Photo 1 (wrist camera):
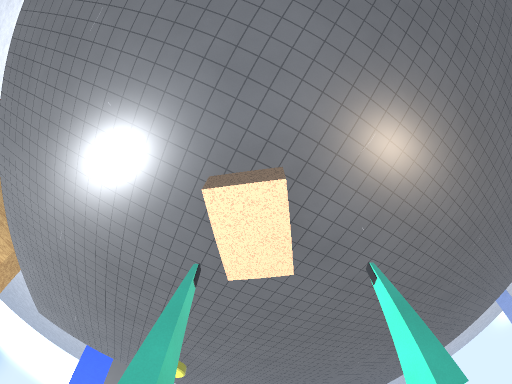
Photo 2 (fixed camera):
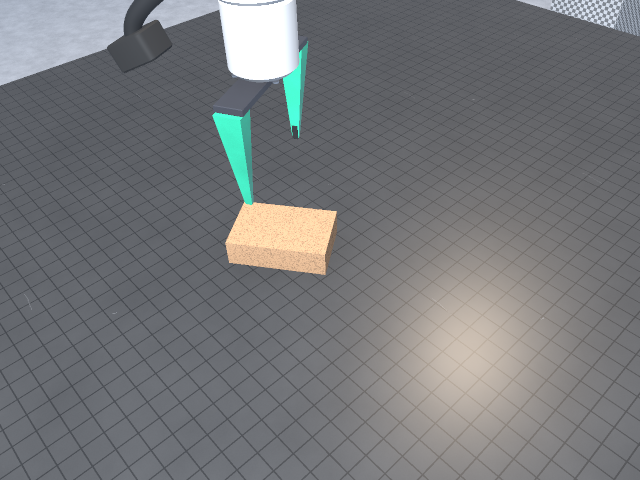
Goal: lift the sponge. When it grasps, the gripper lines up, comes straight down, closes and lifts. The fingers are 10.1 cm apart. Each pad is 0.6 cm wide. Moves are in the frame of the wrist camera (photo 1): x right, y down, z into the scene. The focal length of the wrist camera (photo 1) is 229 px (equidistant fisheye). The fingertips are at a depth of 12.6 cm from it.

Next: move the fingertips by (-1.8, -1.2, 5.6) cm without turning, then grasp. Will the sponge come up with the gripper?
Yes.
